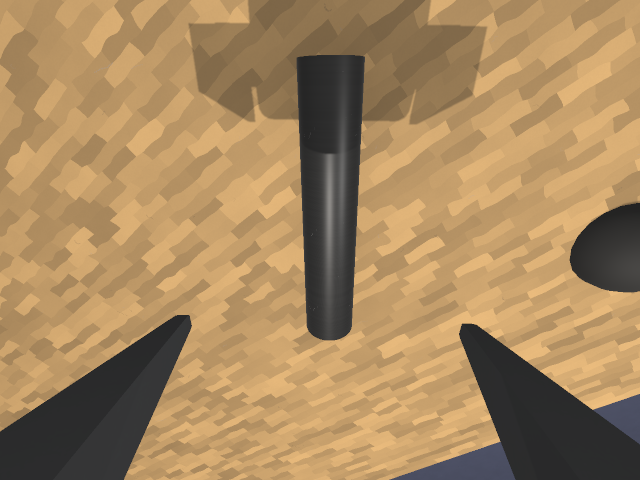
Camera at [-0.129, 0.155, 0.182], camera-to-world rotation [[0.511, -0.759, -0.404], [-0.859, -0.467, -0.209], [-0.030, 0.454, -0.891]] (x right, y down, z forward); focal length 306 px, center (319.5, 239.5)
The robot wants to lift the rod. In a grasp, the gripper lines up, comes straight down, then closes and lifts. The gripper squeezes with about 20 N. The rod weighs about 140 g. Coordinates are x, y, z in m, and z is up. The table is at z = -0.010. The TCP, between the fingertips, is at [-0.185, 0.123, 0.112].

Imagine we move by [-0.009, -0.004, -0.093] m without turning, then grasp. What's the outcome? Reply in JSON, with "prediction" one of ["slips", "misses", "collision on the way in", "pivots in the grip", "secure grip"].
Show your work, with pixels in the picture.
Open fingertips: [255, 224] and [393, 227]
Their height above the table: 0.029 m
Way in: clear.
The fingers overlap it by 0.005 m from their tips.
They meet a corner or a slope.
That's too steep for friction to hold.
Answer: {"prediction": "slips"}

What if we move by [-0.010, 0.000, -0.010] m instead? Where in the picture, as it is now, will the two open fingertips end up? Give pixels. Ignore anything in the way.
[192, 319] and [427, 326]

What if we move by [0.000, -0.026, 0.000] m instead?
[268, 354] and [523, 363]

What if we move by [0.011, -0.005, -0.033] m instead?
[248, 248] and [459, 253]

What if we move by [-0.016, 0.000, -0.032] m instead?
[209, 291] and [404, 297]
